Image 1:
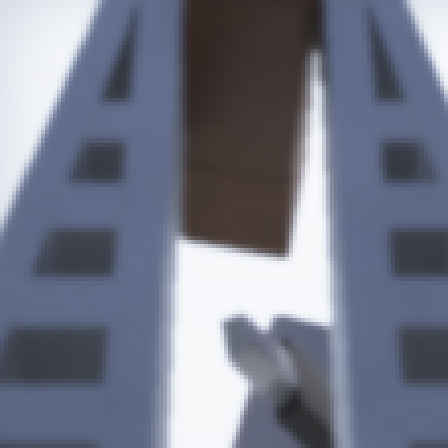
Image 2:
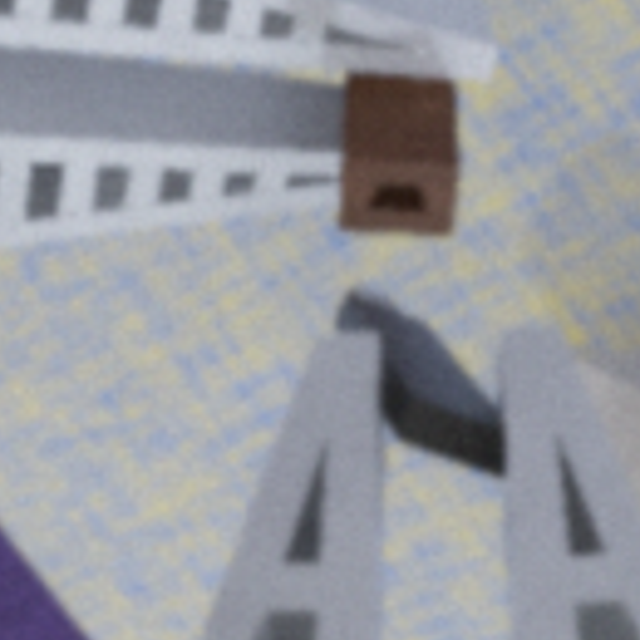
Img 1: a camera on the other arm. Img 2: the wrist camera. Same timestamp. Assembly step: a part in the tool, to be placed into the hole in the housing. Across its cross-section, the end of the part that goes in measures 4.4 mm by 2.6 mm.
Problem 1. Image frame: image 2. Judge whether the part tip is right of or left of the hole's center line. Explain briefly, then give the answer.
Tip at (367,304), hole at (398,198)
Gap along the axis ≈ 12.7 mm
Pushed straight in, it lands at (370,198)
Its miss has a component of 27.8 px left
Scale that way ≈ 11.67 px/mm
Offset = 27.8 / 11.67 = 2.4 mm
=> left
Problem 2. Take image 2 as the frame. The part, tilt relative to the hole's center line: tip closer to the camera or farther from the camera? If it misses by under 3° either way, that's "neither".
farther
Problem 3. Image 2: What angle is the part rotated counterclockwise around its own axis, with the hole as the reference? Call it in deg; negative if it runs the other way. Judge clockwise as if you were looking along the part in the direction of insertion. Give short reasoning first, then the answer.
Across its tip, its midline runs from (361,319) to (373,289)
Matched to the hole, that would run from (367,320) to (367,288)
So it's rolled about 22° clockwise
=> -22
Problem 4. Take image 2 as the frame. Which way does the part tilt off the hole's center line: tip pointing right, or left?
left
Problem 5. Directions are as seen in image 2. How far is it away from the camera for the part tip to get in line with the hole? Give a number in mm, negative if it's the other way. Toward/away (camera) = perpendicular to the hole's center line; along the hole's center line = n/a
0.0
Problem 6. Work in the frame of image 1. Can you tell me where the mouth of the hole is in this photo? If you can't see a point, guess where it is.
(247,198)
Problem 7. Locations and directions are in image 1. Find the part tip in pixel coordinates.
(235,333)
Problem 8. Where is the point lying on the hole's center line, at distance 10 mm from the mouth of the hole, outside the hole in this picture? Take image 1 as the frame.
(243,285)
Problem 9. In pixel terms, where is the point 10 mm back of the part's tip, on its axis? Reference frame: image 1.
(301,397)
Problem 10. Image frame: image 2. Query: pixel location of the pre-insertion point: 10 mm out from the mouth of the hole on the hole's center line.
(397,280)
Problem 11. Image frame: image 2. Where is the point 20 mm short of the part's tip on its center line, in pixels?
(408,365)
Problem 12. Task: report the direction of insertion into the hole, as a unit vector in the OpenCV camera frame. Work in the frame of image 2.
[-0.03, -0.62, 0.78]
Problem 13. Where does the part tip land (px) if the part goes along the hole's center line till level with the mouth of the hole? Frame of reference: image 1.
(239,222)
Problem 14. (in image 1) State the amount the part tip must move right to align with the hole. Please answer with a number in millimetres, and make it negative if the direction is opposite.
0.5
